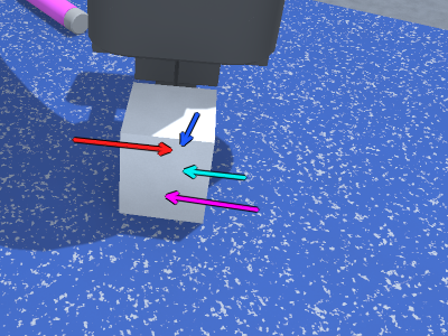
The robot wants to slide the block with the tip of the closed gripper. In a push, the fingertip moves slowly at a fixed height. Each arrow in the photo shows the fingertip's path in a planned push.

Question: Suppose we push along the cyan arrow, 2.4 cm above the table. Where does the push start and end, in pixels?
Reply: From (244, 177) to (185, 171)

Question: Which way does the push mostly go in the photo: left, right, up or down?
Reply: left

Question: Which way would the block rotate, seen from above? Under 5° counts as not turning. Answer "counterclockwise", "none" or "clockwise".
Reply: clockwise
